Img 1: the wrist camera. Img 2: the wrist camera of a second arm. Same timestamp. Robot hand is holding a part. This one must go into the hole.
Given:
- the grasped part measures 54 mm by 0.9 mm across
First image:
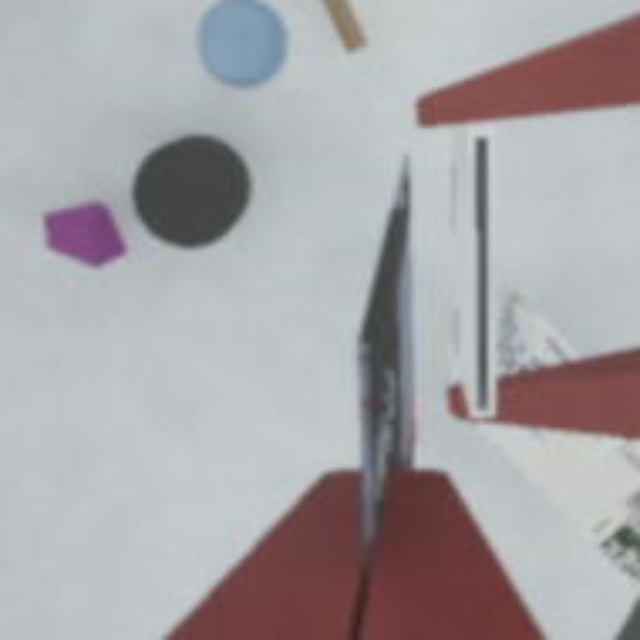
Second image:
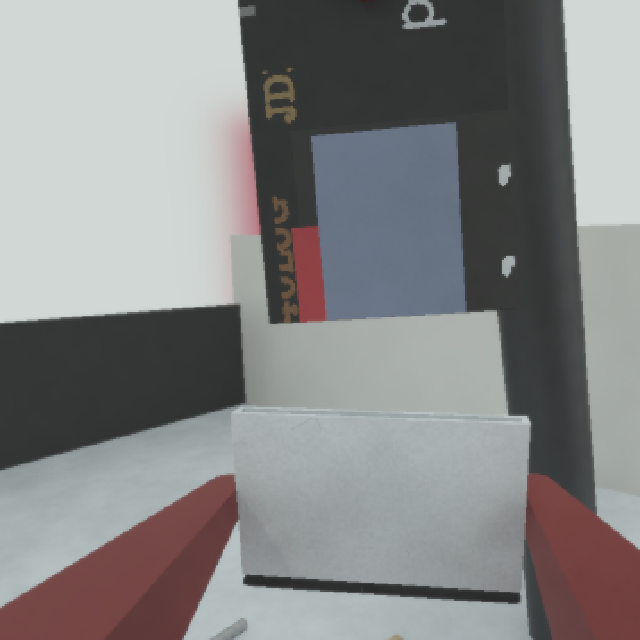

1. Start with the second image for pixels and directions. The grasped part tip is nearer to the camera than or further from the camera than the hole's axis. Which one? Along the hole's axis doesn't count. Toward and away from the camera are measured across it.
further
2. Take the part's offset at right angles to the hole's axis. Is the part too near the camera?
No
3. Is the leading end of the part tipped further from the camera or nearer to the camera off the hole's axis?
nearer
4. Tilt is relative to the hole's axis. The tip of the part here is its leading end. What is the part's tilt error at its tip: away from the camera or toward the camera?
The tip is off by 5° toward the camera.
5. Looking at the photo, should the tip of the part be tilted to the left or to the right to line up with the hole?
To the left.
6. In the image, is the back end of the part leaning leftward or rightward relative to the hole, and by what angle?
Leftward, 4°
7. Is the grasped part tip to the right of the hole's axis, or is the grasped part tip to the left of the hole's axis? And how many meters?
right, 0.002 m
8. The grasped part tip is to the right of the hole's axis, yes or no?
yes
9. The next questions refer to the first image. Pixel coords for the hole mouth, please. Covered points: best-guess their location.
[482, 277]
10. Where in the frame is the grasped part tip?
[410, 302]
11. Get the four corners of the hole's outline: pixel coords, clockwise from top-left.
[475, 136], [488, 136], [489, 410], [477, 411]
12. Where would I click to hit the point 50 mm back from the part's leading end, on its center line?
[393, 432]
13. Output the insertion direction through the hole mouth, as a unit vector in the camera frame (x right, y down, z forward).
[-0.07, -0.19, 0.98]
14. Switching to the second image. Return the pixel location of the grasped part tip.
[390, 317]
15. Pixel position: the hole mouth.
[378, 414]
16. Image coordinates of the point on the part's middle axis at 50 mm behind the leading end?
[373, 72]
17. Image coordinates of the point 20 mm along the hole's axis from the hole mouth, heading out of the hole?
[377, 312]
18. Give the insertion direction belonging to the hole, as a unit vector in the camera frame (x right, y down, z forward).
[-0.01, 0.98, 0.21]
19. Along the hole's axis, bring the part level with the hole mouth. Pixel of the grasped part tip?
[390, 393]
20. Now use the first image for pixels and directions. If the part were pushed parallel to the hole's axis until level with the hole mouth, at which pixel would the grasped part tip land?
[406, 279]
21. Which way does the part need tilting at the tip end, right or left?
Left
